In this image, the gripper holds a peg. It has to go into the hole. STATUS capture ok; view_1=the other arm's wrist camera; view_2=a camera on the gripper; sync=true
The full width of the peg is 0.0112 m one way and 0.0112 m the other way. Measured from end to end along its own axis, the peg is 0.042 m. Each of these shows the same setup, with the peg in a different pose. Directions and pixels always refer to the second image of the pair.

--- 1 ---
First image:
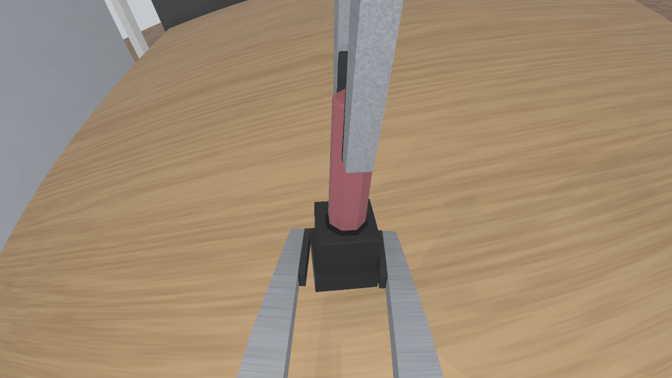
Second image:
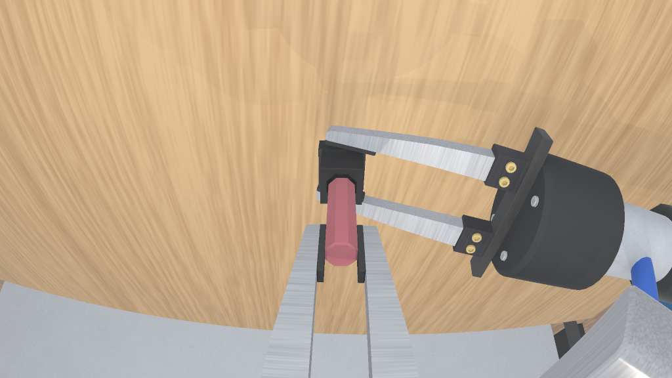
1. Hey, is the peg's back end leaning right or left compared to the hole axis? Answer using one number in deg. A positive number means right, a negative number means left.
0
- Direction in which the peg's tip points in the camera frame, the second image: [0.02, -0.55, 0.84]

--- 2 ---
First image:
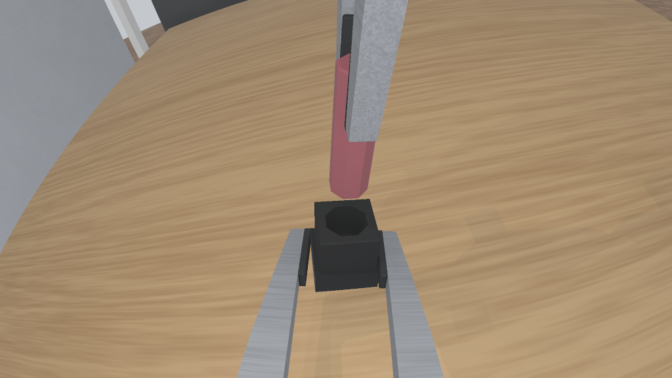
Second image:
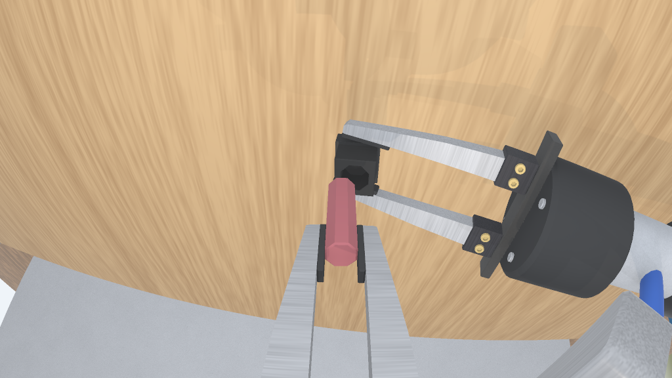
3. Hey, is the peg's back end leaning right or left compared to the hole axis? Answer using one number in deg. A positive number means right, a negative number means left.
7
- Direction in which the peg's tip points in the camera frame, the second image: [0.02, -0.55, 0.84]

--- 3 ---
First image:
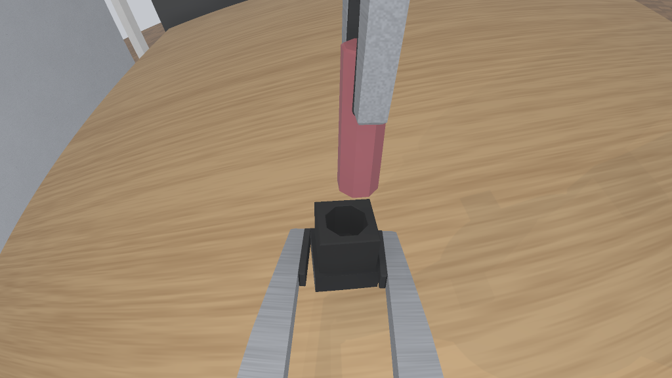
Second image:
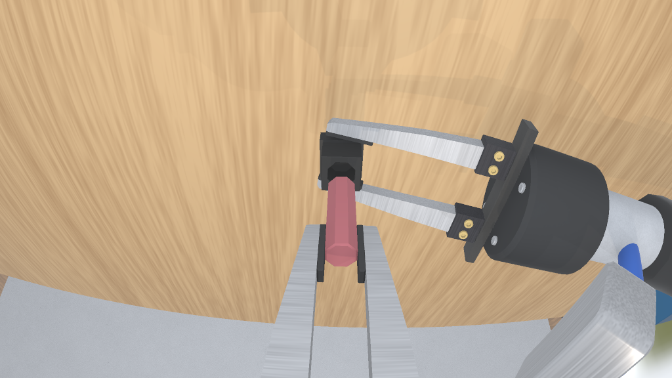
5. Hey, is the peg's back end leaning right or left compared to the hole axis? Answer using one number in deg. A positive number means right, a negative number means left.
0
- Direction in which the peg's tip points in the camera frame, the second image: [0.01, -0.57, 0.82]

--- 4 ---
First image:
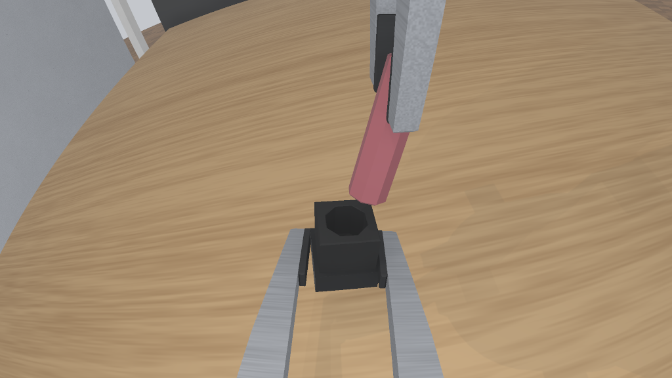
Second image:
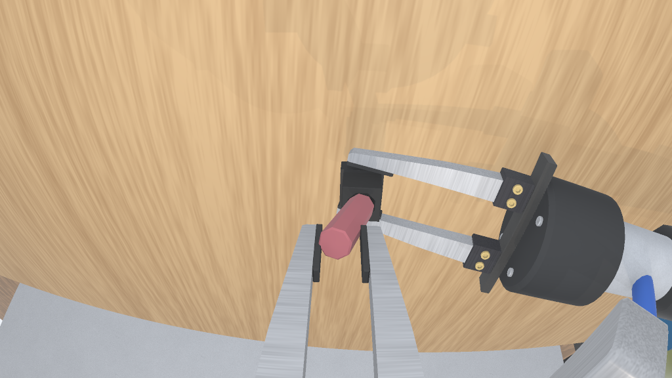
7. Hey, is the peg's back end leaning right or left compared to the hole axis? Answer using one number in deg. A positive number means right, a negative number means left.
-12
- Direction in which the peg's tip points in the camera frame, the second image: [0.28, -0.26, 0.93]

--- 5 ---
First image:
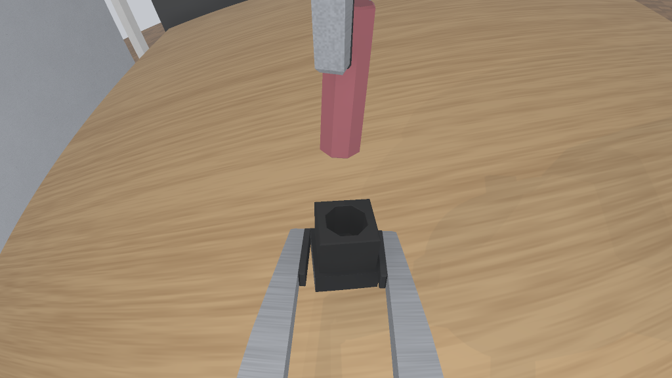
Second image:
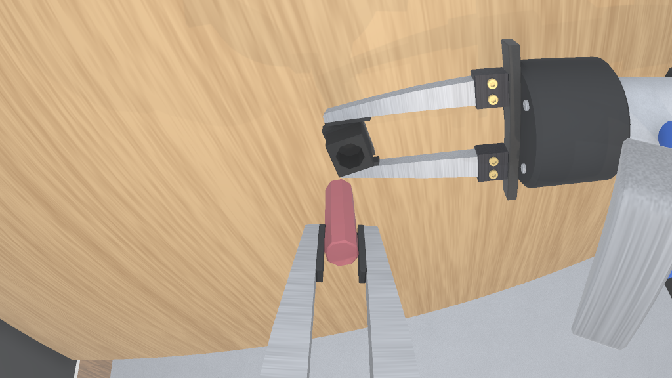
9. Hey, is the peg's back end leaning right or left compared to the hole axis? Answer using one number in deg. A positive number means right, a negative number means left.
1
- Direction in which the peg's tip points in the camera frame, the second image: [-0.02, -0.52, 0.86]

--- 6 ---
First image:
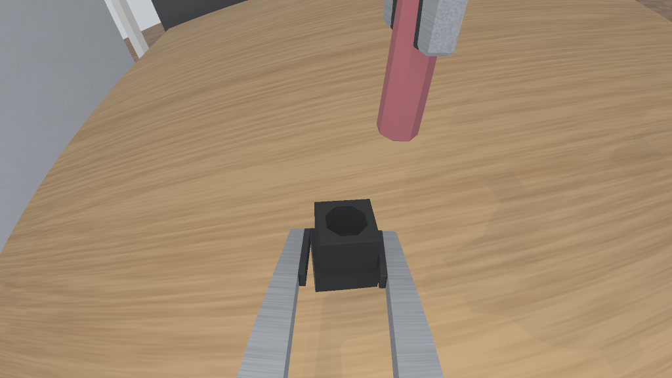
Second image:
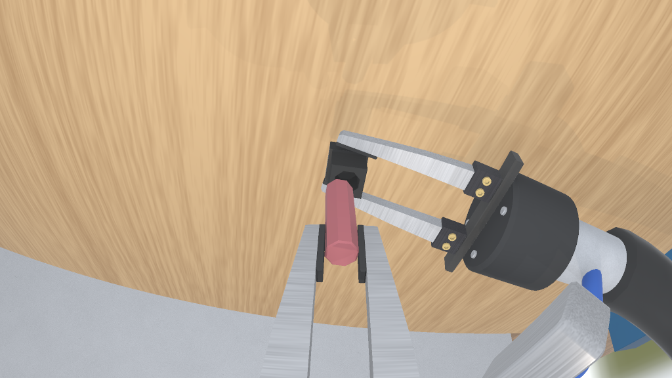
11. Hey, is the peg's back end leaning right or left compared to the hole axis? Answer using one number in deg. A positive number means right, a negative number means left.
2
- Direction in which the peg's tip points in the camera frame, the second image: [-0.02, -0.52, 0.86]
